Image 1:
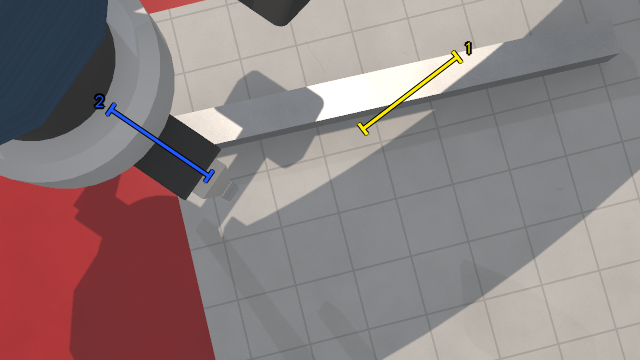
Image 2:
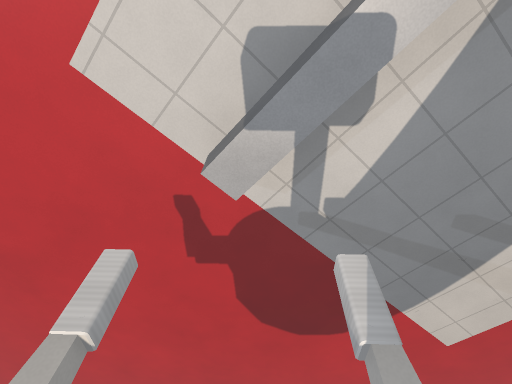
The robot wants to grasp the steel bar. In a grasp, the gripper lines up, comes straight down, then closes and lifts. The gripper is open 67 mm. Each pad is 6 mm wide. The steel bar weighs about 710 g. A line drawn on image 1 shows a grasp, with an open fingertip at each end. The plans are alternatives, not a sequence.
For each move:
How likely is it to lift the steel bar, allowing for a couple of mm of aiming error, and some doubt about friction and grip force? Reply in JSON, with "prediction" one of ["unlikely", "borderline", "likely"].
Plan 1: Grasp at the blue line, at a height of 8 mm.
{"prediction": "unlikely"}
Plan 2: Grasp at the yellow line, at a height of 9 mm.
{"prediction": "unlikely"}
